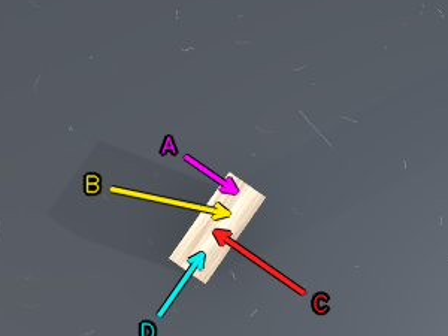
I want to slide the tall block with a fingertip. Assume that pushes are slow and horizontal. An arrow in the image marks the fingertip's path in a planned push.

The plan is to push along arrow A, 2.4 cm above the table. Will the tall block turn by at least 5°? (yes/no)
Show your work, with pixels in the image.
The push goes from (186, 157) to (235, 191).
In the image, it goes mostly right.
The center of mass is at (216, 231).
The push's line passes above the center of mass.
Pushing right, above the center of mass, turns it clockwise.
Answer: yes
